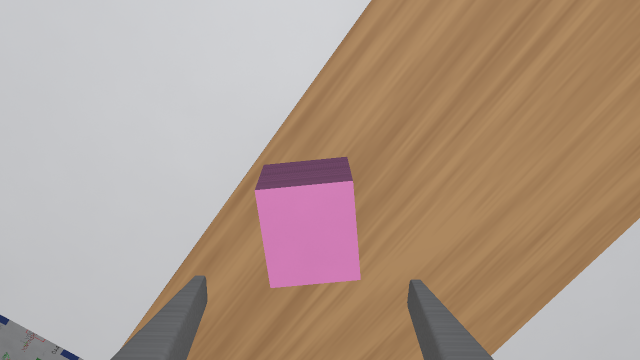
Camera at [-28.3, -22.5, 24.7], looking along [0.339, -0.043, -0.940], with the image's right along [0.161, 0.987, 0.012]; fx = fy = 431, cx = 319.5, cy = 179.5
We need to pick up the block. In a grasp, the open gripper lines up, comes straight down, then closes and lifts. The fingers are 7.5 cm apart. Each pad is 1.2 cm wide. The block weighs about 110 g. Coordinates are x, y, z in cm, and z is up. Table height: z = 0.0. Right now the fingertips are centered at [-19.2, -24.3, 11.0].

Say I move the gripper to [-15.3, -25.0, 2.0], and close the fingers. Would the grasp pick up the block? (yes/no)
yes

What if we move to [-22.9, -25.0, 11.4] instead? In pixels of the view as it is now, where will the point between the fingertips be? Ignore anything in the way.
[267, 206]

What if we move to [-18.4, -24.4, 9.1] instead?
[309, 280]
